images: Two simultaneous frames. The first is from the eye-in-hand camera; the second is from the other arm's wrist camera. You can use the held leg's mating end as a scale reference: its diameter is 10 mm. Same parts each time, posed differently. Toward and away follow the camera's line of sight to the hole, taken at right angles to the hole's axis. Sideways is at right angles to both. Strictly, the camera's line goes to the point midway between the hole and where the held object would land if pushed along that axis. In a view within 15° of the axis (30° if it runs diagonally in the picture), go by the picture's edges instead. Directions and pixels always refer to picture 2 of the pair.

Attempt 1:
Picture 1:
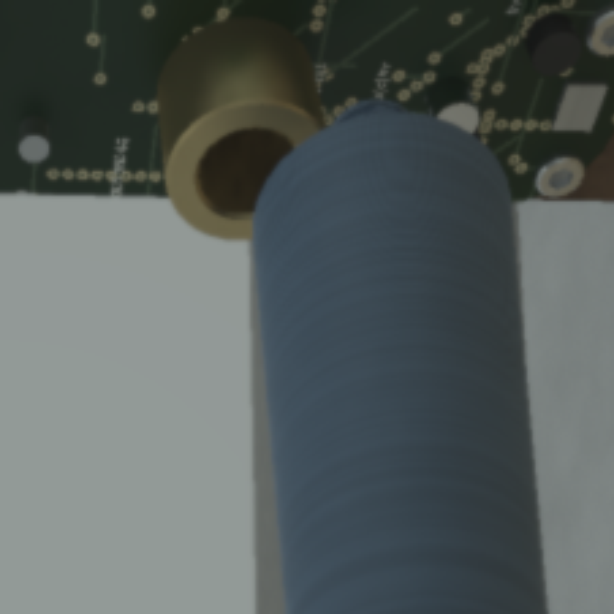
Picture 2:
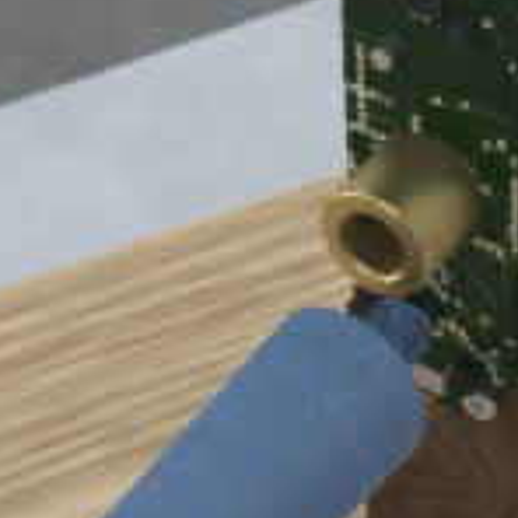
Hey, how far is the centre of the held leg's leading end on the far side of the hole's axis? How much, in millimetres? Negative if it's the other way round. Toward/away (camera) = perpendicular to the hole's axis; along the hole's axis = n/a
+8.2
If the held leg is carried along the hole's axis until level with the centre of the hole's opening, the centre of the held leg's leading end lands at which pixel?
(405, 323)
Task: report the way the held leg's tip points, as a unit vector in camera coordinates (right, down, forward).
[0.56, -0.37, 0.74]
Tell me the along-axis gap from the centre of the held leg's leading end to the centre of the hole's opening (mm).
0.6 mm

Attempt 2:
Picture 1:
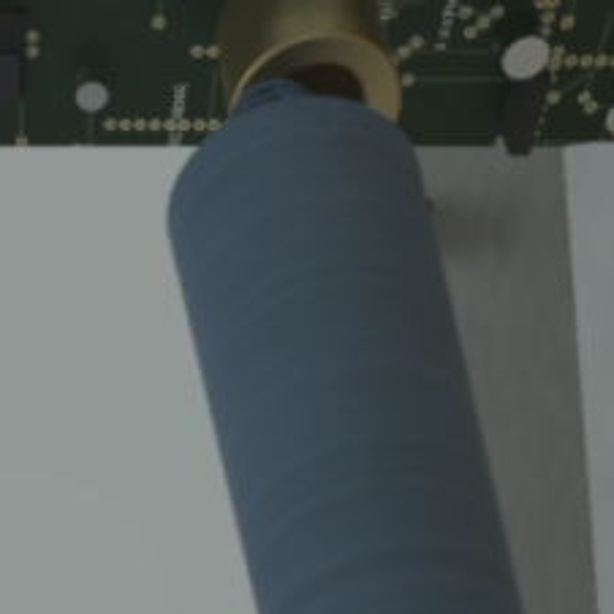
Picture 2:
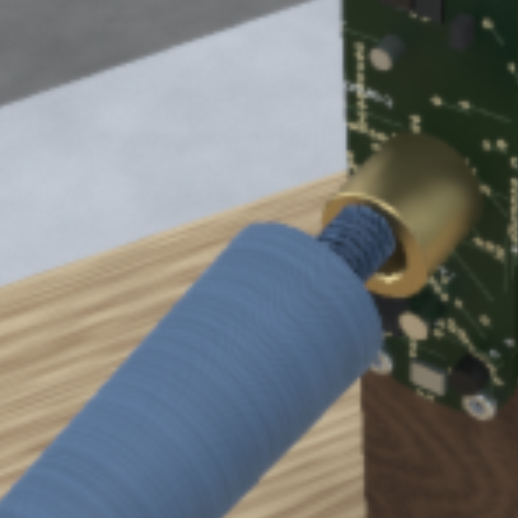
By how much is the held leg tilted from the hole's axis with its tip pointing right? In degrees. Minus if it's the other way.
0
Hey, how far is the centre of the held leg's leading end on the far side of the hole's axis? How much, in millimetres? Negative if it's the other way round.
-4.8
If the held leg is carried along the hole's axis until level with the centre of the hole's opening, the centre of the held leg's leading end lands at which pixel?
(375, 222)
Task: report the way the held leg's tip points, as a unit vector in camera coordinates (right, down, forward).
[0.58, -0.48, 0.66]
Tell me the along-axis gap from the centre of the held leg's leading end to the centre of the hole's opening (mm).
2.1 mm

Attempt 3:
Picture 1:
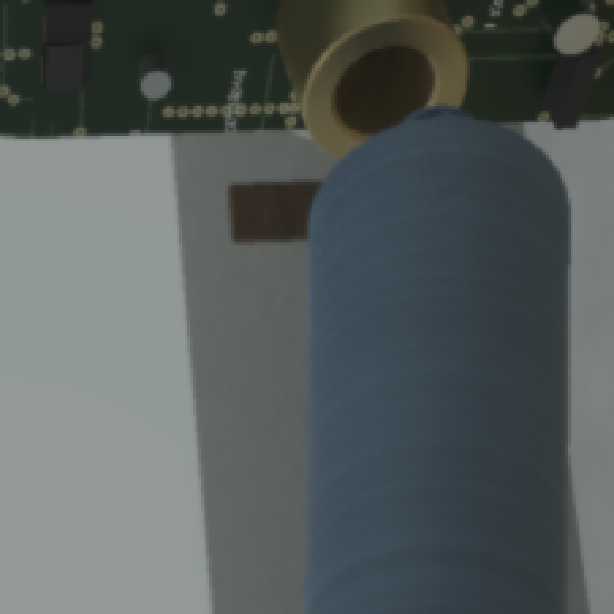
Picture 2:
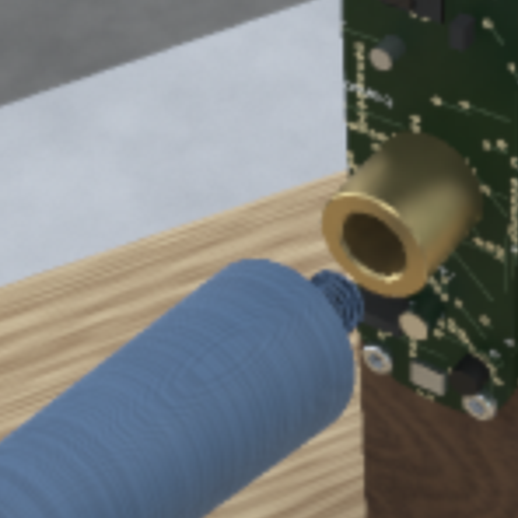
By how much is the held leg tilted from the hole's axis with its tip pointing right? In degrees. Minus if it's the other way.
+7
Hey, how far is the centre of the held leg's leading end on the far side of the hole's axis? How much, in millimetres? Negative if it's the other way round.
+3.4
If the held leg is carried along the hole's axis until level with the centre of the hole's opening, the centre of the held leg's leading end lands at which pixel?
(370, 263)
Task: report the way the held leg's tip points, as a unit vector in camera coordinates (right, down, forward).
[0.55, -0.23, 0.80]
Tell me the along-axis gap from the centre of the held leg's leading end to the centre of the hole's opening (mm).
9.0 mm

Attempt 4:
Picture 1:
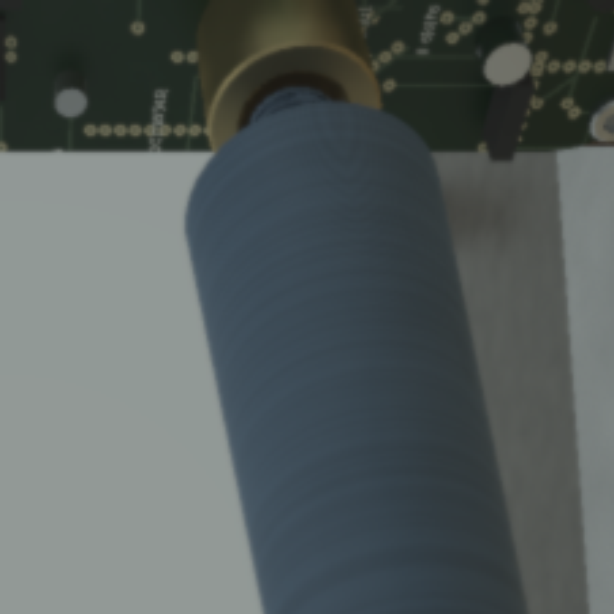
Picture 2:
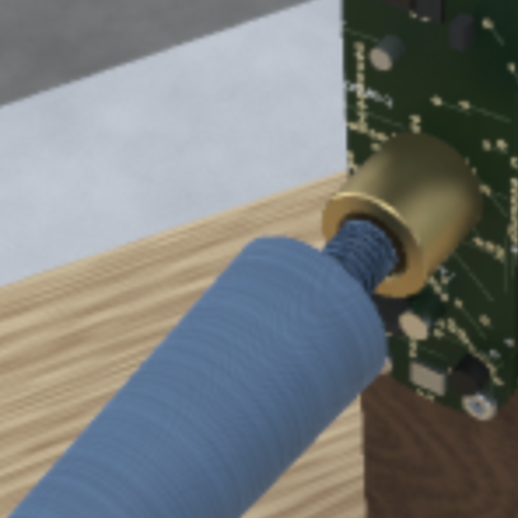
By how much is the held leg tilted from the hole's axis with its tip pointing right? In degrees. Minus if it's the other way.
0
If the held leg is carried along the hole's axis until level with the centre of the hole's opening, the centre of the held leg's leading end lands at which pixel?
(370, 245)
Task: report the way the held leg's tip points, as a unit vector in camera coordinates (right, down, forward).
[0.56, -0.46, 0.69]
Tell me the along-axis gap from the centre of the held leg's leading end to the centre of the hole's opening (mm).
0.2 mm

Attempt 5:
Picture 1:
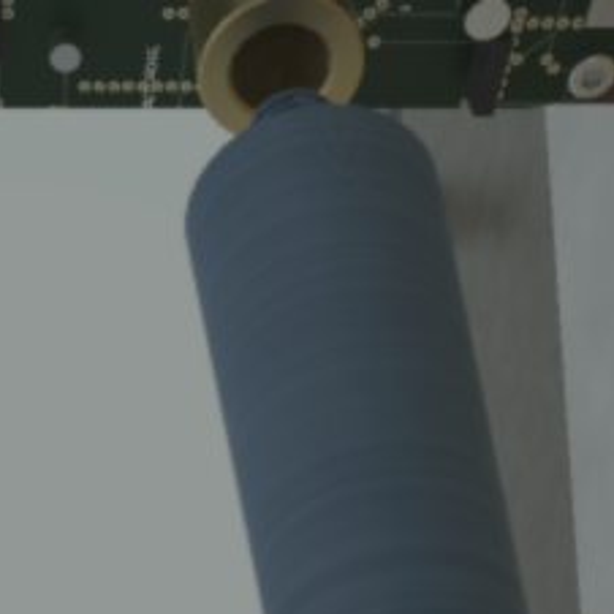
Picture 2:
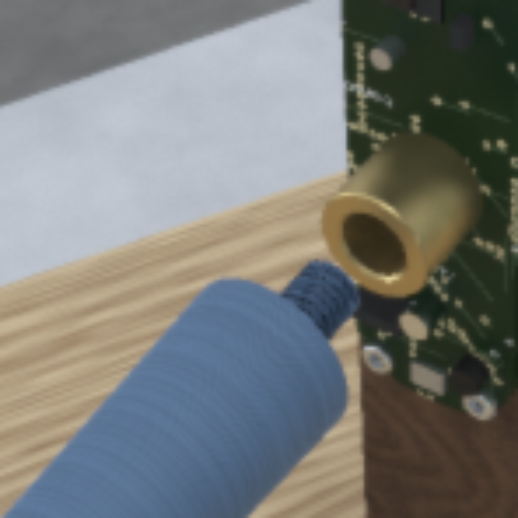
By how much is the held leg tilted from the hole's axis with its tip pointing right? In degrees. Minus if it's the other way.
0
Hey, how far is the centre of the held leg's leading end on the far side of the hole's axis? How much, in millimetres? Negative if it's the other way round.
+0.5
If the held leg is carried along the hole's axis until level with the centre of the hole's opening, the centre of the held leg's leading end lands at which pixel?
(369, 246)
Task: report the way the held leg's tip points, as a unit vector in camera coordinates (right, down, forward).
[0.56, -0.46, 0.69]
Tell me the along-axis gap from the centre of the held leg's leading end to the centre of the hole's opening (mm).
9.8 mm

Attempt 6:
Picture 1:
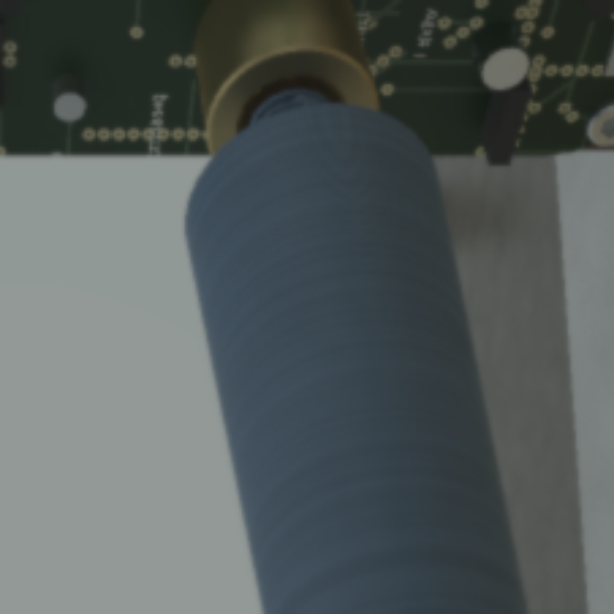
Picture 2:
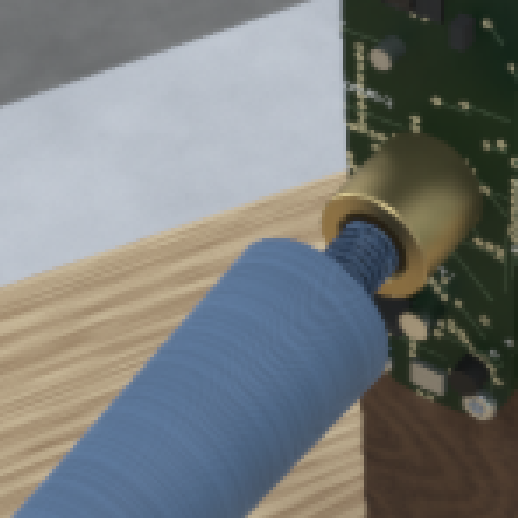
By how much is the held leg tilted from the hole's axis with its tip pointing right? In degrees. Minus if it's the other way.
0
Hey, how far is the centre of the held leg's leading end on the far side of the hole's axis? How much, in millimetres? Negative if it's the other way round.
0.0
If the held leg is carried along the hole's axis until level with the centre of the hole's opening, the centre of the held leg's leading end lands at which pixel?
(372, 246)
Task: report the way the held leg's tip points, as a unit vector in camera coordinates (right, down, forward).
[0.56, -0.46, 0.69]
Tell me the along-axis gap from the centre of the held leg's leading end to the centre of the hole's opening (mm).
0.2 mm
